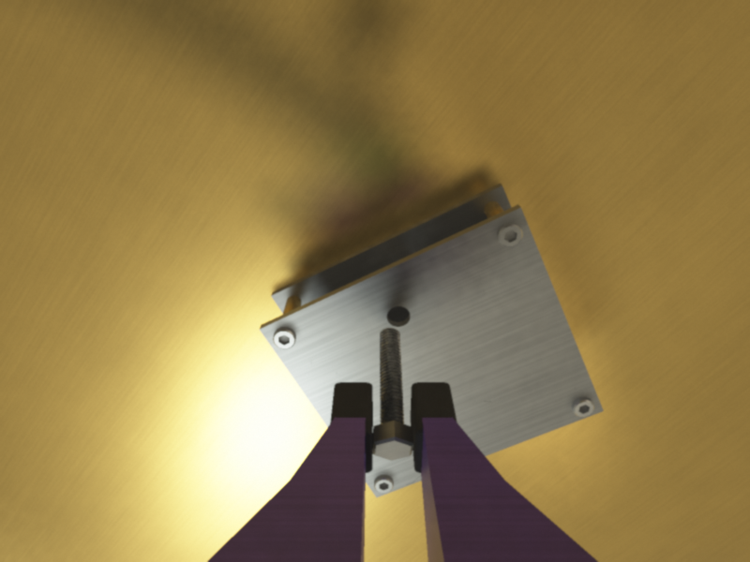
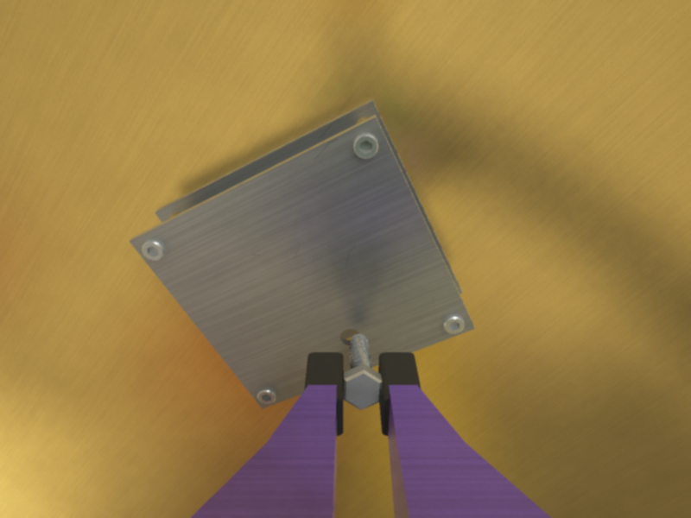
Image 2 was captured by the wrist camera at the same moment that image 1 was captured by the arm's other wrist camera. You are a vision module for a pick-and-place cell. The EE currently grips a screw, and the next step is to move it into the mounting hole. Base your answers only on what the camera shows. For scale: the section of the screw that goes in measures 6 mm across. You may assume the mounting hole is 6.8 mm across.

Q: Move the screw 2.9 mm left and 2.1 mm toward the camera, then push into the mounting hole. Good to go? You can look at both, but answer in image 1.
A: No. That move goes the wrong way. Swing the screw's tail end 3° right and 19° toward the camera, pivoting on its tip. Shift the screw 2.9 mm right and 2.1 mm toward the camera. Then push it straight in.
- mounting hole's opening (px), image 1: (398, 316)
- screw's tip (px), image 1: (389, 333)
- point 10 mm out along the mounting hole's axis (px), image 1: (400, 334)
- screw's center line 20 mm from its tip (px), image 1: (391, 394)
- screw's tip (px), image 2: (358, 342)
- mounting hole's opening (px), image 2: (350, 337)
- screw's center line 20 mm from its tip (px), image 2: (360, 366)
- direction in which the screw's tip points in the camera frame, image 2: [0.00, -0.17, 0.99]
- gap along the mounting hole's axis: 5.7 mm
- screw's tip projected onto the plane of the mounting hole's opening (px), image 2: (358, 331)
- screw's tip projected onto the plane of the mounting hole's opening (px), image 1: (389, 323)

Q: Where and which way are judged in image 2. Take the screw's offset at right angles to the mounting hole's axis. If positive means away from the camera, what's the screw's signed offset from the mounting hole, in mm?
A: -2.3 mm

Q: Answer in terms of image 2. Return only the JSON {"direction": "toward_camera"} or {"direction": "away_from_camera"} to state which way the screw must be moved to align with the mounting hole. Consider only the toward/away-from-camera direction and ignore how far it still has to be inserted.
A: {"direction": "away_from_camera"}
